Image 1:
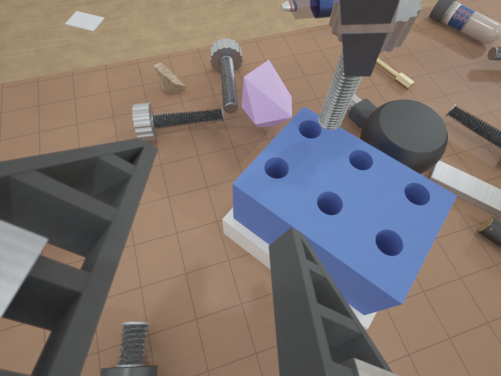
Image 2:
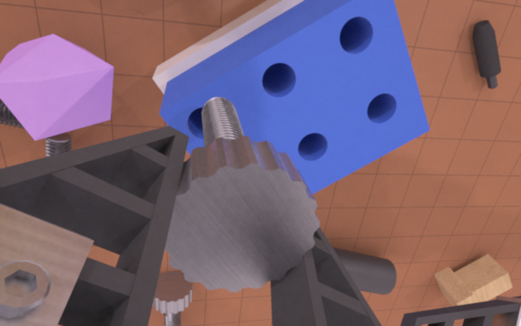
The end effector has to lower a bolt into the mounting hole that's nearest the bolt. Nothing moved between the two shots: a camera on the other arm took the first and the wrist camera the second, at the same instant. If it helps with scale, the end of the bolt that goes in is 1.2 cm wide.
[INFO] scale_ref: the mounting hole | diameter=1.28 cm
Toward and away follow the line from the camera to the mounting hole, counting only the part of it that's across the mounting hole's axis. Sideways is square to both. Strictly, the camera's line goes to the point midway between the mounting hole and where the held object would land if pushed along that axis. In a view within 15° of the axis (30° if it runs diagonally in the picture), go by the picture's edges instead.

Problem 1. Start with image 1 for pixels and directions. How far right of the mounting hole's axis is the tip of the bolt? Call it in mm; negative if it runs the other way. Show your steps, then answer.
Leading end at [329, 122], mounting hole at [310, 129]
Gap along the axis ≈ 8.6 mm
Pushed straight in, it lands at [325, 132]
Its miss has a component of 15.3 px right
Scale that way ≈ 1.83 px/mm
Offset = 15.3 / 1.83 = 8.4 mm
=> +8.4
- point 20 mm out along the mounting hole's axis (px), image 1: [318, 103]
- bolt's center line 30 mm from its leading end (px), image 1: [346, 77]
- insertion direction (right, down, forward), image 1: [-0.04, 0.46, 0.89]
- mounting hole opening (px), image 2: [204, 123]
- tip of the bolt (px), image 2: [218, 112]
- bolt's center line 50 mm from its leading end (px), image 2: [233, 188]
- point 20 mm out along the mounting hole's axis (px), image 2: [206, 145]
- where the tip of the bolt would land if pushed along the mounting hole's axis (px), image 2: [217, 105]
